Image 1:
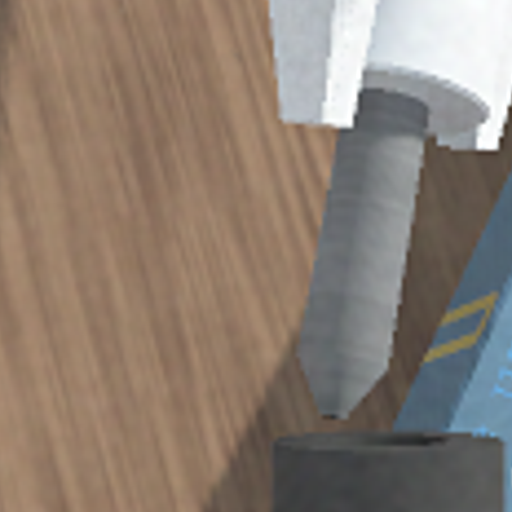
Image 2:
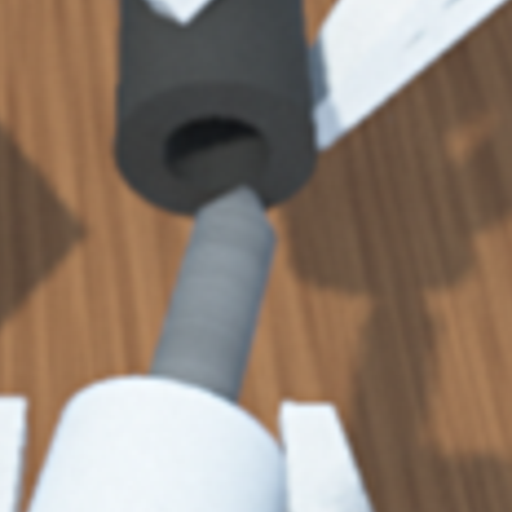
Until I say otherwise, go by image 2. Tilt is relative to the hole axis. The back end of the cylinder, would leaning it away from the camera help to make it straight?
Yes

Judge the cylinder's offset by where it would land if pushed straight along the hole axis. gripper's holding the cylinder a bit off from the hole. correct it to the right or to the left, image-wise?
to the left

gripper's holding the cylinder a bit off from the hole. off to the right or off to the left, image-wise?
to the right

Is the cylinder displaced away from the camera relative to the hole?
Yes

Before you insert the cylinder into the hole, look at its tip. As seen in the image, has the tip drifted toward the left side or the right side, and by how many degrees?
The right side, 14 degrees

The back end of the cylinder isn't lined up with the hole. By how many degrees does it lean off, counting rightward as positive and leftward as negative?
-14°

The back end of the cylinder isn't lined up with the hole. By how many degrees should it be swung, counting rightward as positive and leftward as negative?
+14°
